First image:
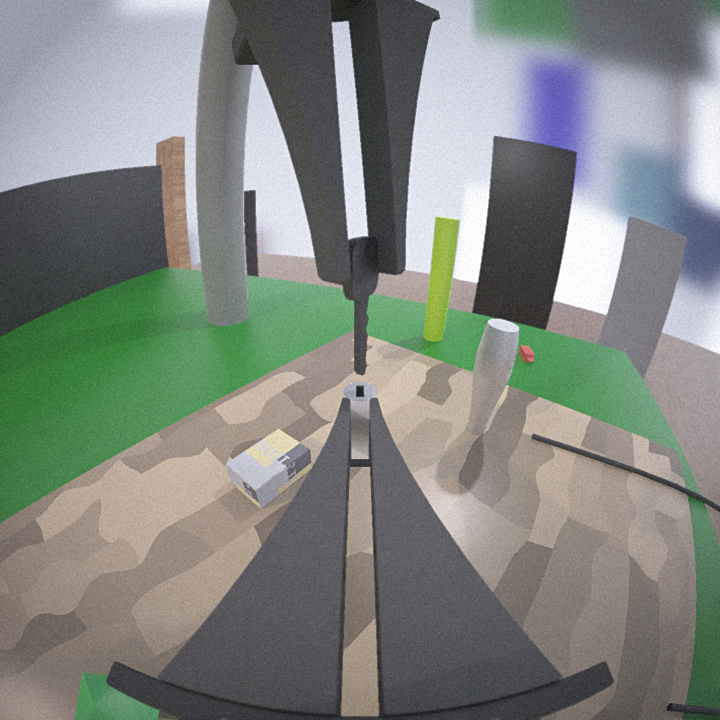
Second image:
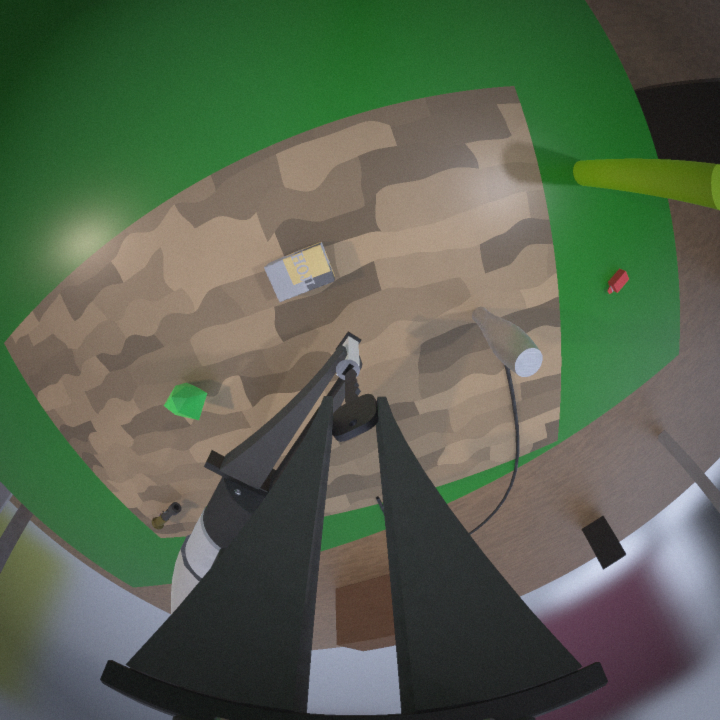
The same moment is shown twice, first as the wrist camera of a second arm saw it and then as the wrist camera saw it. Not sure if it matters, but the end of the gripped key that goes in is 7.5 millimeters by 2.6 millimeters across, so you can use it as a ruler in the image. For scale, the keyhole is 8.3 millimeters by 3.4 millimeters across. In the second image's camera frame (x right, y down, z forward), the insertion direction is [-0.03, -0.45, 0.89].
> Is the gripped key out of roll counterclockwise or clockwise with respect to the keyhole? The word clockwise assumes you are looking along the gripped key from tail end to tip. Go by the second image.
Clockwise

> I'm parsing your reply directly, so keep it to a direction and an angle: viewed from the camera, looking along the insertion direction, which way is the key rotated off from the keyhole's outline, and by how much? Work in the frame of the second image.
clockwise 26°

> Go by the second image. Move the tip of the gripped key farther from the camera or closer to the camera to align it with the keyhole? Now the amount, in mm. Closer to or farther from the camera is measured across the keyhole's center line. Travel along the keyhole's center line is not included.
2.5 mm farther

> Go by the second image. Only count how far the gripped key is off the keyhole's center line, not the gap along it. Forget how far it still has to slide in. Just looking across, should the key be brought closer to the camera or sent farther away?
farther away

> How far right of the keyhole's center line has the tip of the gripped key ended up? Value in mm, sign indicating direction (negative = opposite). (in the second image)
2.2

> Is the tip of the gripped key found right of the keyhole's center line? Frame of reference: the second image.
Yes

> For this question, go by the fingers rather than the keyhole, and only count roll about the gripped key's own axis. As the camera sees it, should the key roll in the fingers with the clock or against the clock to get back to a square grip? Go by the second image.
with the clock

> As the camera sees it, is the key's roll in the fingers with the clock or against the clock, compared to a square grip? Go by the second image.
against the clock
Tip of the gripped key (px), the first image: (361, 373)
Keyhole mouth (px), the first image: (359, 391)
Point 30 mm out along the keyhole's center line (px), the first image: (359, 322)
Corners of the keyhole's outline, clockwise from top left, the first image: (355, 385), (364, 385), (364, 397), (355, 397)
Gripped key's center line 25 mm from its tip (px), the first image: (361, 314)
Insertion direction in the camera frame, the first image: [0.00, 0.88, 0.48]
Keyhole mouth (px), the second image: (347, 370)
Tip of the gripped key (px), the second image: (351, 371)
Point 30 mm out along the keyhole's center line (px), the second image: (347, 399)
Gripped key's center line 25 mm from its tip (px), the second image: (353, 395)
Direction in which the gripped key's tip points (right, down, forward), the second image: [-0.05, -0.43, 0.90]
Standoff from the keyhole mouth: 6.2 mm
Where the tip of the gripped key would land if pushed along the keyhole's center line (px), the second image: (351, 366)
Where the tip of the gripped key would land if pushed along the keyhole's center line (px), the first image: (361, 386)

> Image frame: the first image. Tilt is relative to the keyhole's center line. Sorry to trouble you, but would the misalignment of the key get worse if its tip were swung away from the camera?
No
